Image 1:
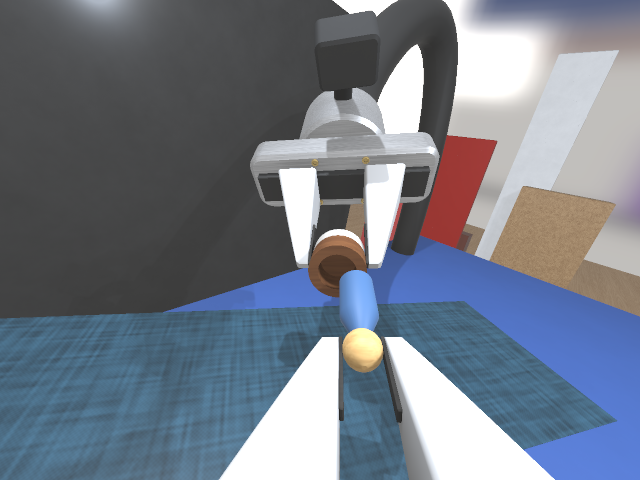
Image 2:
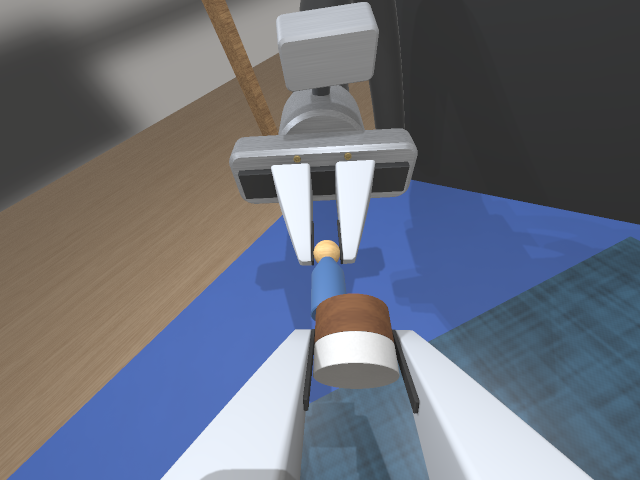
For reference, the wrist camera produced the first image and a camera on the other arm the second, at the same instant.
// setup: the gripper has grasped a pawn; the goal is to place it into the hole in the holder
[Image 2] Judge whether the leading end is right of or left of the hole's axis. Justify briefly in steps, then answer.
Leading end at (329, 315), hole at (351, 312)
Gap along the axis ≈ 1.6 mm
Pushed straight in, it lands at (329, 318)
Its miss has a component of 22.2 px left
Scale that way ≈ 2.42 px/mm
Offset = 22.2 / 2.42 = 9.2 mm
Final answer: Left
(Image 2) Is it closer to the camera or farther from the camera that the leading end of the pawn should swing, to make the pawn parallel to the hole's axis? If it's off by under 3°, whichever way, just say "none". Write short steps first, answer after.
Leading end at (329, 315)
30 mm back along its center line: (327, 264)
If it were straight, that would be at (329, 260)
The difference has a component of 4.1 px farther from the camera
At about 1.22 px/mm, that's 4.1 / 1.22 = 3.4 mm
Its rear end leans asin(3.4 / 30) = 7° that way, so its leading end points closer to the camera
Final answer: Farther
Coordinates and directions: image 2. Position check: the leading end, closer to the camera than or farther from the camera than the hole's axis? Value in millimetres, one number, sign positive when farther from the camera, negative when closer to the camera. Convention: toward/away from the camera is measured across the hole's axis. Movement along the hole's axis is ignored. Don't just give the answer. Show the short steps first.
Image 2: leading end at (329, 315), hole at (351, 312)
Image 1: leading end at (355, 283), hole at (337, 272)
Let g be the gap along the axis, d the offset away from image 2's camera, and s the offset to the right in image 2
s ≈ -9.2 mm
In image 2 it looks -0.7 mm out along the axis: 0.89 g - 0.46 d - 0.02 s = -0.7
In image 1 it looks 4.1 mm out along the axis: 0.48 g + 0.87 d + 0.09 s = 4.1
Solving: g = 1.5 mm, d = 4.8 mm
Final answer: 4.8
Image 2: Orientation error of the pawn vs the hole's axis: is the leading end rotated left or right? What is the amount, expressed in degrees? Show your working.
Leading end at (329, 315)
30 mm back along its center line: (327, 264)
If it were straight, that would be at (329, 260)
The difference has a component of 2.8 px left
At about 1.95 px/mm, that's 2.8 / 1.95 = 1.4 mm
Its rear end leans asin(1.4 / 30) = 3° that way, so its leading end points right
Final answer: Right, 3°
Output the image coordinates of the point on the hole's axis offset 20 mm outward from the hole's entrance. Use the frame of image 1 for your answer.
(334, 295)
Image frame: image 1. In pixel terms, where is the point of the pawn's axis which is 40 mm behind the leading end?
(362, 352)
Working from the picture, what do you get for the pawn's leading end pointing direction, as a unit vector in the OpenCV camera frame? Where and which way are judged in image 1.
[0.06, -0.47, 0.88]
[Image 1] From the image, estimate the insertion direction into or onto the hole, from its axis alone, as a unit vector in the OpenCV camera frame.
[0.11, -0.36, 0.92]
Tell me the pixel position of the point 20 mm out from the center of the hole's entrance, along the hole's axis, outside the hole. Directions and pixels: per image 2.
(349, 272)
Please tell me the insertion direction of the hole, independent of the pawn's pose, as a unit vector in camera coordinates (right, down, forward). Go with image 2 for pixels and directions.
[-0.03, 0.72, -0.69]
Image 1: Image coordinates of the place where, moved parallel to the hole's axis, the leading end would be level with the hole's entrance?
(355, 281)
